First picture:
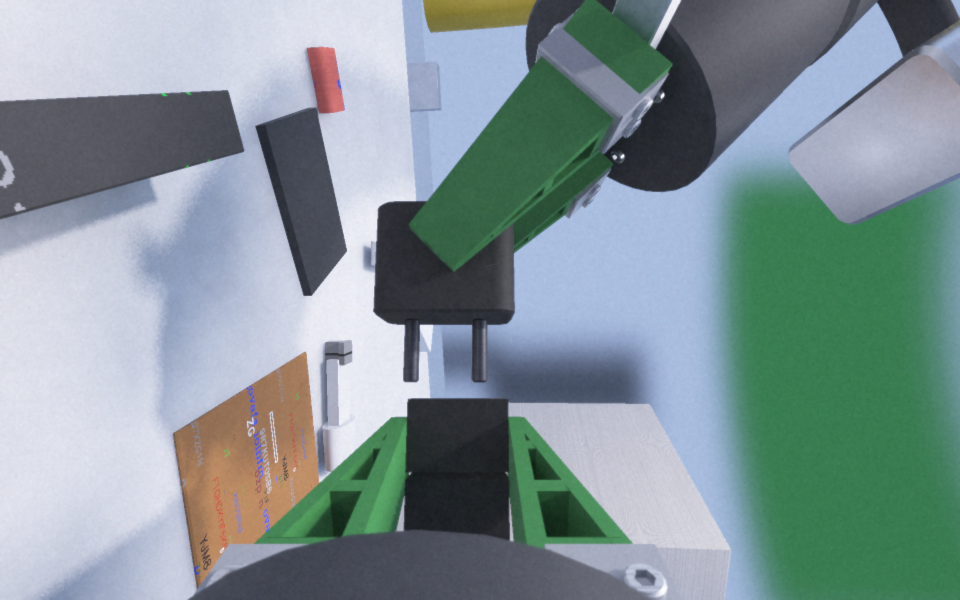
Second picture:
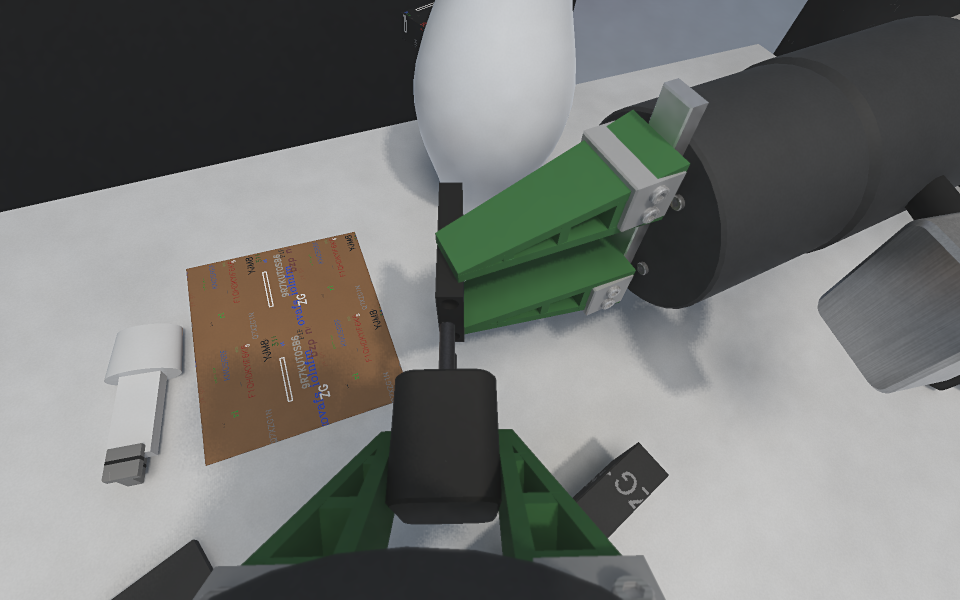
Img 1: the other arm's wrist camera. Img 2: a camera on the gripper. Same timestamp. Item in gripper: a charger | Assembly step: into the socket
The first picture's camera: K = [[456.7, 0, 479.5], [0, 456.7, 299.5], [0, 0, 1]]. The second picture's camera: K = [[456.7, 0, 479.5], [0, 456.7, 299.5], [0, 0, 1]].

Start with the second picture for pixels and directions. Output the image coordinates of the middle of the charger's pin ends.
(448, 340)
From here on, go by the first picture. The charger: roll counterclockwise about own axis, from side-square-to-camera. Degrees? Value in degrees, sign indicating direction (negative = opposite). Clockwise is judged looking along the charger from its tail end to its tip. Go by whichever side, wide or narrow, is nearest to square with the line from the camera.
-4.3
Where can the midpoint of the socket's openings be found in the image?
(458, 398)
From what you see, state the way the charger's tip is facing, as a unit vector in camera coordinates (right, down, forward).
[0.00, 0.98, -0.19]
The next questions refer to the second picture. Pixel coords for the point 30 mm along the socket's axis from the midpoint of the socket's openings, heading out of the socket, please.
(449, 419)
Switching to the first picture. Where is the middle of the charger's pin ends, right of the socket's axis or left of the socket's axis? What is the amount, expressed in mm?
left, 3.7 mm
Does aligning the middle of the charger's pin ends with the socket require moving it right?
yes
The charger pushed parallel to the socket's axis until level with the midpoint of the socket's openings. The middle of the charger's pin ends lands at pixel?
(444, 398)
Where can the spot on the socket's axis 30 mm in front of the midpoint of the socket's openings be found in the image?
(459, 290)
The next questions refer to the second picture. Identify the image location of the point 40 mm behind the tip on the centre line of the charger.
(446, 480)
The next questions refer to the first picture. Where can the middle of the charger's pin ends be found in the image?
(445, 382)
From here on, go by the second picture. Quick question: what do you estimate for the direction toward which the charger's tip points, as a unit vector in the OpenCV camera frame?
[-0.02, -0.84, 0.54]
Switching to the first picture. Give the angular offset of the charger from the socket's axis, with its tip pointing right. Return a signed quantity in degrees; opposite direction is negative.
0.0
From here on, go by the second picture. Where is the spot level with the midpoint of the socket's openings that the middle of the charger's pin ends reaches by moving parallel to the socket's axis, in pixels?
(449, 327)
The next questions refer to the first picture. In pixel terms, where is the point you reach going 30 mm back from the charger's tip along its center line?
(446, 276)
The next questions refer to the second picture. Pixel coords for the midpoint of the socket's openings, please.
(450, 321)
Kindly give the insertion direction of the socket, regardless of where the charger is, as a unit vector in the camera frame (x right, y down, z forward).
[-0.02, -0.84, 0.54]
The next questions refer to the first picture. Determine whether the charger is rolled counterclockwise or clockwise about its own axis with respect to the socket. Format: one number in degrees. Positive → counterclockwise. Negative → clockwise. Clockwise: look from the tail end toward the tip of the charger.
0.0
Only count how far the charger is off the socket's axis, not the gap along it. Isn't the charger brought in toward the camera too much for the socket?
No
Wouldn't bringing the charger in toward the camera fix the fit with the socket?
Yes
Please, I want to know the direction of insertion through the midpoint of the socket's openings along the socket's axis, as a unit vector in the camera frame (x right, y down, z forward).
[0.00, 0.98, -0.19]
